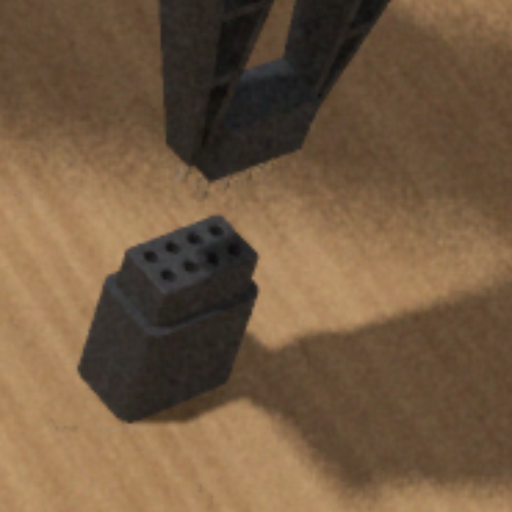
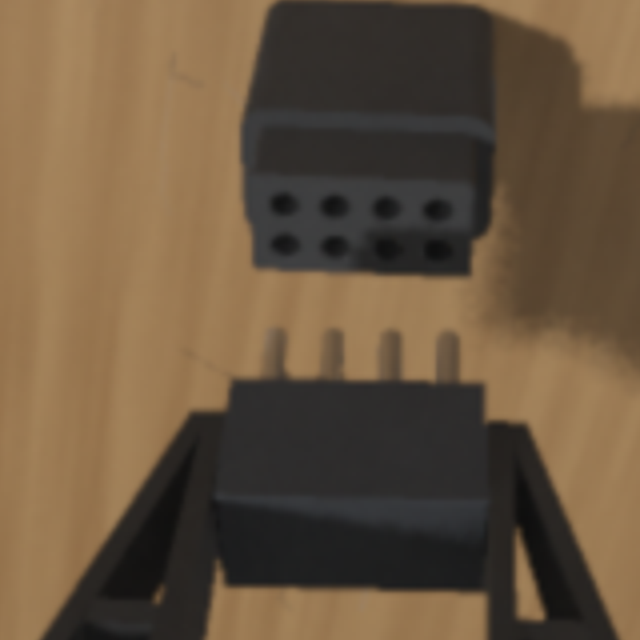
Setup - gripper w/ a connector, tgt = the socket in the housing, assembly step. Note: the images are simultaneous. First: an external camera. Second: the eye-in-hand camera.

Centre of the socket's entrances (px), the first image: (193, 252)
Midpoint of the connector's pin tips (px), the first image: (222, 175)
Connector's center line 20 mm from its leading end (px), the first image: (256, 94)
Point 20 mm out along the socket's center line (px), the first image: (220, 170)
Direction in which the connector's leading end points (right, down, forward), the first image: [-0.27, 0.77, 0.58]
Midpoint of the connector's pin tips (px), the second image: (362, 356)
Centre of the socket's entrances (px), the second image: (361, 229)
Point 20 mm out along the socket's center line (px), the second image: (346, 373)
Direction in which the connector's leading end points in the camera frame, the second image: [0.04, -0.53, 0.84]
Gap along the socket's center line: 18.0 mm
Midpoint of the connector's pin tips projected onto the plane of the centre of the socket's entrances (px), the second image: (374, 228)
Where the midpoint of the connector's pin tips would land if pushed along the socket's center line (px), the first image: (198, 249)
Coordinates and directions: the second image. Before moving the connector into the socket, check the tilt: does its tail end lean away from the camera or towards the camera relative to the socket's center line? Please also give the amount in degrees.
Away, 3°
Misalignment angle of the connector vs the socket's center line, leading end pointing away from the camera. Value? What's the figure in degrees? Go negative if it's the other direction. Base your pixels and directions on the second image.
-3
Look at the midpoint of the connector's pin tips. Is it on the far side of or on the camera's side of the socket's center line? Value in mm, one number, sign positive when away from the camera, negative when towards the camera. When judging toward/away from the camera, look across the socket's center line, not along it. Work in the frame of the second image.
-0.3
